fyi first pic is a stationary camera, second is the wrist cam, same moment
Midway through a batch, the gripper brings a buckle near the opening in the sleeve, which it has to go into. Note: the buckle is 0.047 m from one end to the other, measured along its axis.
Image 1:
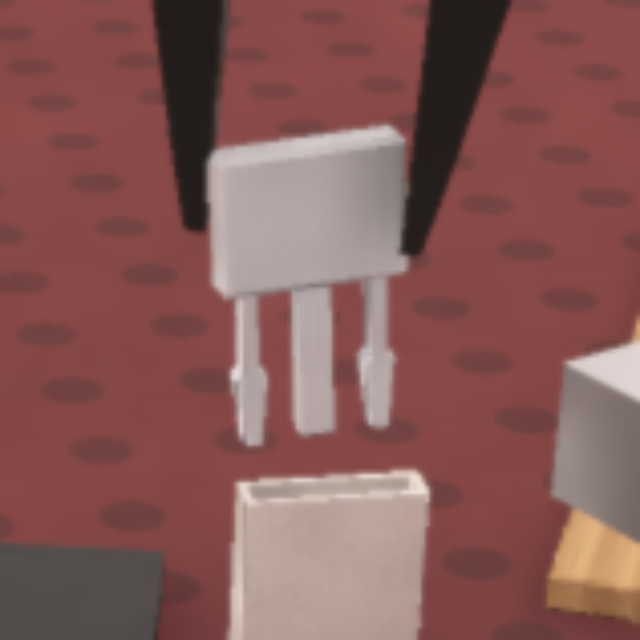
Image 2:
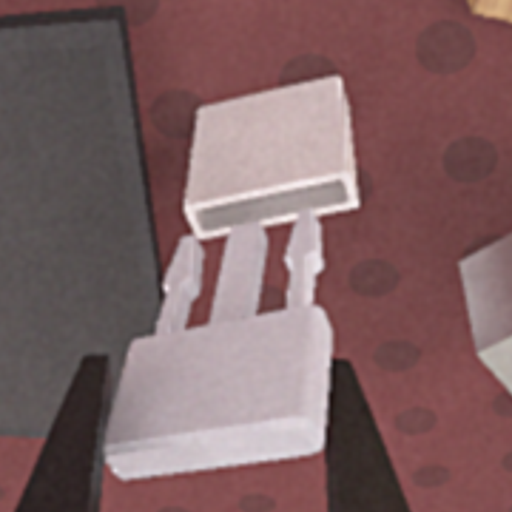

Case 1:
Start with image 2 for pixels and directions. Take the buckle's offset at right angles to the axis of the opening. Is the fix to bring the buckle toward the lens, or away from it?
Away from the lens, 1.2 mm.
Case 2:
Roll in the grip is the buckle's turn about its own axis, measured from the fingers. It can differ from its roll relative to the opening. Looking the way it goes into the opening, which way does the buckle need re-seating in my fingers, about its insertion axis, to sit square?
Clockwise
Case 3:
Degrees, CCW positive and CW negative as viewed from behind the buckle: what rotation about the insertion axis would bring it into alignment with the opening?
-4°
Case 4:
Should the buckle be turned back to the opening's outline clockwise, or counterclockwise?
clockwise
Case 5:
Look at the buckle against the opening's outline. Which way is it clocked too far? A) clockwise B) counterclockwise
B
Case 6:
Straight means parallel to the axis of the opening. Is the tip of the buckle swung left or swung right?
It's swung right.
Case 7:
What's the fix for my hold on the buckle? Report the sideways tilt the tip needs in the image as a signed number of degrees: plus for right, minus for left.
-5°
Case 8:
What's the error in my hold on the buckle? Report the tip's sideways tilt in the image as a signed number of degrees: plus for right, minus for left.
5°
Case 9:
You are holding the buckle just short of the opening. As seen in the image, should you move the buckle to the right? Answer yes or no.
Yes
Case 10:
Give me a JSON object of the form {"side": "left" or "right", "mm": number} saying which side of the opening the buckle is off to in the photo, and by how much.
{"side": "left", "mm": 3.4}
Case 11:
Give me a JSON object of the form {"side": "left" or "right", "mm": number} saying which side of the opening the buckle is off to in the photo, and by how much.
{"side": "left", "mm": 3.4}
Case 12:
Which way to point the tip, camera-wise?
Toward the camera.
